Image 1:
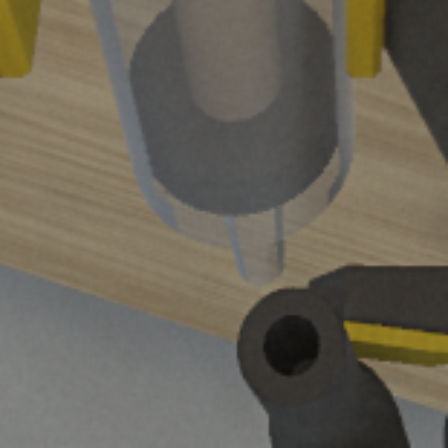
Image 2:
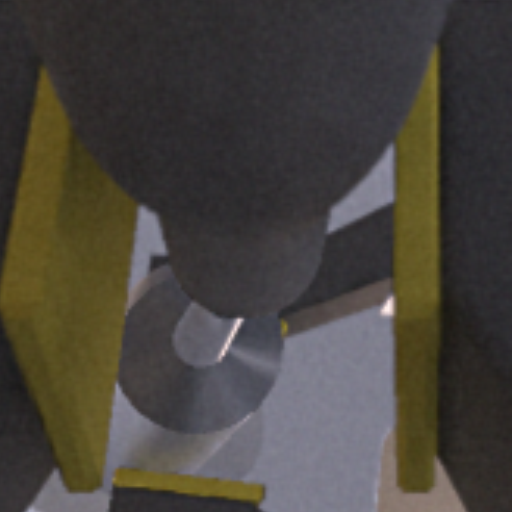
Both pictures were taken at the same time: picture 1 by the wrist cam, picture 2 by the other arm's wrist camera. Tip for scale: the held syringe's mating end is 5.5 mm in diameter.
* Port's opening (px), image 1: (291, 345)
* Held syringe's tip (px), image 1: (260, 260)
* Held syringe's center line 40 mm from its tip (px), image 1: (229, 39)
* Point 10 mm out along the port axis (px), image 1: (280, 323)
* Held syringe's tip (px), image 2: (227, 294)
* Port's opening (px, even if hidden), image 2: (245, 240)
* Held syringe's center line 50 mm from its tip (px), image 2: (174, 383)
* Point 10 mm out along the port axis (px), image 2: (246, 263)
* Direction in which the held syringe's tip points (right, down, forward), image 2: [0.23, -0.39, -0.89]
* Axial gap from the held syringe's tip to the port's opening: 26 mm
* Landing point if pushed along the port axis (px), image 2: (222, 240)
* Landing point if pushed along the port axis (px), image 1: (293, 327)

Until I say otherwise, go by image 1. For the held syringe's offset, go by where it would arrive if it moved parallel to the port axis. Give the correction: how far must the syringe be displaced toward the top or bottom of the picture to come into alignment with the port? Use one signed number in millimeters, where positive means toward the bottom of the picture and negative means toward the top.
+2 mm

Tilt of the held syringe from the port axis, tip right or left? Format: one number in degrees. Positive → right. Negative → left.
-4

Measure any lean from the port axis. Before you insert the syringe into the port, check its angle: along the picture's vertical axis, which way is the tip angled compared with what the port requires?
Down

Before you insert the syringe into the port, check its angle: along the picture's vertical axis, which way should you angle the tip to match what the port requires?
Up

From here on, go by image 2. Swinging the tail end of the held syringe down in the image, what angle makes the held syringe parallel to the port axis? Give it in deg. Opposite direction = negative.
-3

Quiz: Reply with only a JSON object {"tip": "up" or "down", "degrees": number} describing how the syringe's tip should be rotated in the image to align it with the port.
{"tip": "down", "degrees": 3}
